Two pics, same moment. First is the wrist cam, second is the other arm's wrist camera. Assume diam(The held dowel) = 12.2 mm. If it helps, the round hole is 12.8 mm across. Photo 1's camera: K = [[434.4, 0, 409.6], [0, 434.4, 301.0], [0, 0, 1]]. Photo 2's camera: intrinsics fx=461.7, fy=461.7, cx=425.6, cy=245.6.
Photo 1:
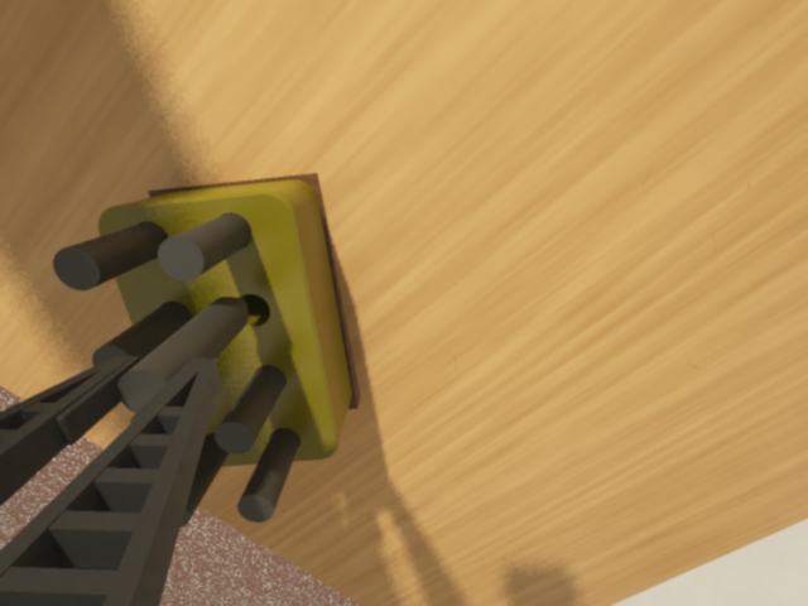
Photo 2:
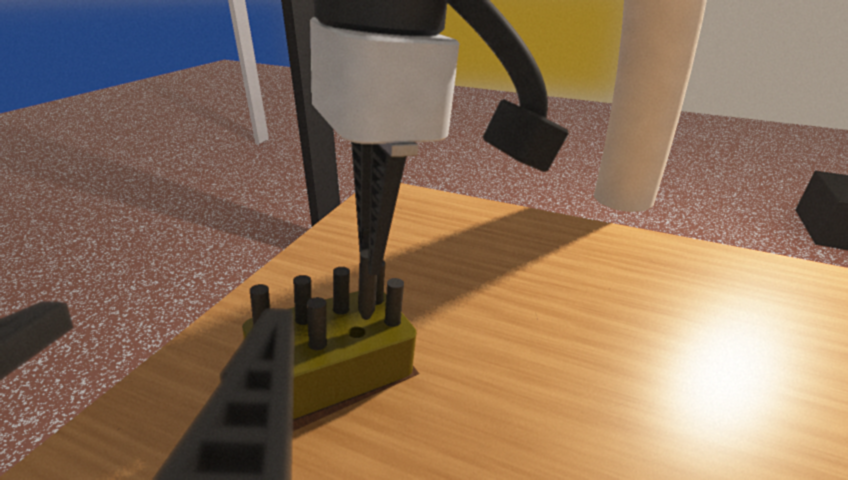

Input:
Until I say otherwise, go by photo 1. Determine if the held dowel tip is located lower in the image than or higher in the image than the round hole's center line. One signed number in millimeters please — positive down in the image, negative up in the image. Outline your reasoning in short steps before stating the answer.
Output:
Tip at (238, 306), round hole at (252, 310)
Gap along the axis ≈ 12.1 mm
Pushed straight in, it lands at (251, 293)
Its miss has a component of 17.1 px up in the image
Scale that way ≈ 2.62 px/mm
Offset = 17.1 / 2.62 = 6.5 mm
Final answer: -6.5
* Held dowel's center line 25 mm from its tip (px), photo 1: (203, 339)
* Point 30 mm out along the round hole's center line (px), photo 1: (217, 348)
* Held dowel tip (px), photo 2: (366, 317)
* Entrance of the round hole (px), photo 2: (356, 332)
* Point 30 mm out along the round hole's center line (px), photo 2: (357, 298)
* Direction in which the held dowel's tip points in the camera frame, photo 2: [-0.10, 0.87, 0.49]
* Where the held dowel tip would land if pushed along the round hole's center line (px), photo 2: (365, 330)
